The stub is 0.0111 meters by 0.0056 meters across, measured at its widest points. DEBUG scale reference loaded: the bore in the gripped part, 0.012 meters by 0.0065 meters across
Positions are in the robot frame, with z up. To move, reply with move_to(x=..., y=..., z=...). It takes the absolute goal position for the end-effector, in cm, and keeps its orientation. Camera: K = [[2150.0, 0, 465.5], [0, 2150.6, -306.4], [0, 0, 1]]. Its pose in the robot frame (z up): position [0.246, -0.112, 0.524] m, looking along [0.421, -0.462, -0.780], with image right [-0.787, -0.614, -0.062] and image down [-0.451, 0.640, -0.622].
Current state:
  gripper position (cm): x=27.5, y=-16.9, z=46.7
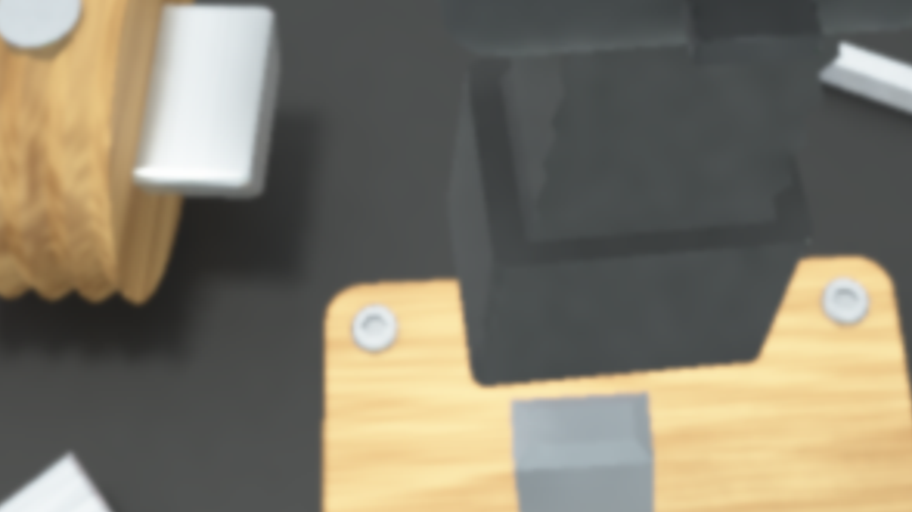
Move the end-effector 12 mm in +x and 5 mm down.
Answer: move_to(x=28.7, y=-16.9, z=46.2)
